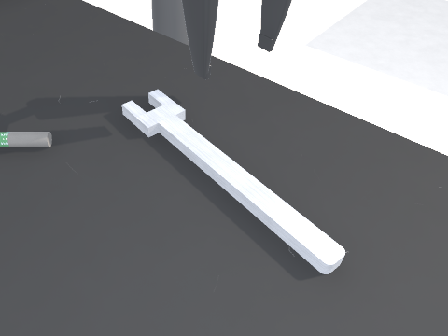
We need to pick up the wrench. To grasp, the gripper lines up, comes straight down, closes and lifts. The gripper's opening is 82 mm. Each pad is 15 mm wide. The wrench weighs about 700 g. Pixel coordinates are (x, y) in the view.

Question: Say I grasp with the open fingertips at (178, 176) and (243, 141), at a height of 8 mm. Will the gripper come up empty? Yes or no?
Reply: No
